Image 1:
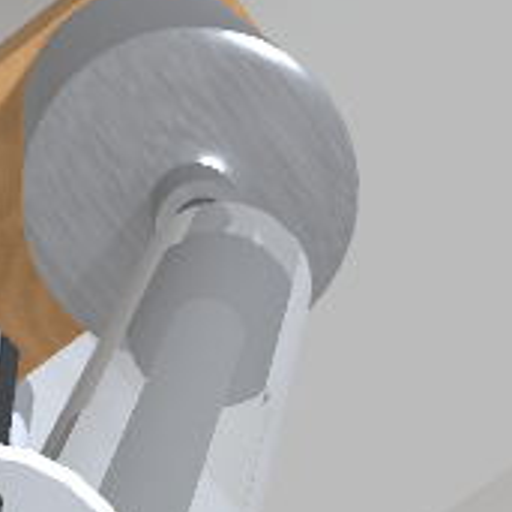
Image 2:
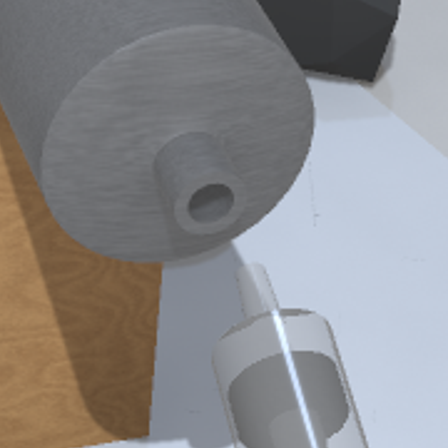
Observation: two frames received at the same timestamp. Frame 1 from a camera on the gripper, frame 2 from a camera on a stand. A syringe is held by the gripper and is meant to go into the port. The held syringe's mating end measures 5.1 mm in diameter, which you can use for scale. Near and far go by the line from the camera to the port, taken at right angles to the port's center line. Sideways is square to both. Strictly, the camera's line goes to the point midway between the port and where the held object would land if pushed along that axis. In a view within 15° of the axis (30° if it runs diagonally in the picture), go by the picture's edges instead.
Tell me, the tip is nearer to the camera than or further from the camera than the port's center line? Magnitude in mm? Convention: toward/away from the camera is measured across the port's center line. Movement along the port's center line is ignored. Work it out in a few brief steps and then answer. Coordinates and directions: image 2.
Image 2: tip at (250, 272), port at (210, 203)
Image 1: tip at (241, 241), port at (202, 226)
Let g be the gap along the axis, d the offset away from image 2's camera, and s the offset to the right in image 2
s ≈ 0.2 mm
In image 2 it looks 10.6 mm out along the axis: 0.66 g + 0.75 d = 10.6
In image 1 it looks 3.0 mm across the axis (right is positive): -0.78 d + 0.63 s = 3.0
Solving: g = 20.2 mm, d = -3.7 mm
Answer: 3.7 mm nearer

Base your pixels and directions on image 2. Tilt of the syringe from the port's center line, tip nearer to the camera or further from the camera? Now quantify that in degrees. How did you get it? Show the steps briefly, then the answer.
If it were straight, the syringe would be seen about 43° from end-on
It's seen about 56° from end-on
Its tail end leans 56 - 43 = 13° further from the camera, so its tip points nearer to the camera
Answer: 13° nearer
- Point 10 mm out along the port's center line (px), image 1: (212, 248)
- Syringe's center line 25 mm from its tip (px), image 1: (205, 336)
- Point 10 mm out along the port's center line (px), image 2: (234, 245)
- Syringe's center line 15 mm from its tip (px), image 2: (276, 363)
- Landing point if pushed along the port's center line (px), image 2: (202, 185)
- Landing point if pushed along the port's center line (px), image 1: (218, 198)

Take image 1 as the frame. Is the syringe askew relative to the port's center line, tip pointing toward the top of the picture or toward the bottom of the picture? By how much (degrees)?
6° up

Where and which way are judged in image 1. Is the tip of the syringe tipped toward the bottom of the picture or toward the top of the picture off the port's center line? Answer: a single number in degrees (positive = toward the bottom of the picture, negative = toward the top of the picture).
-6
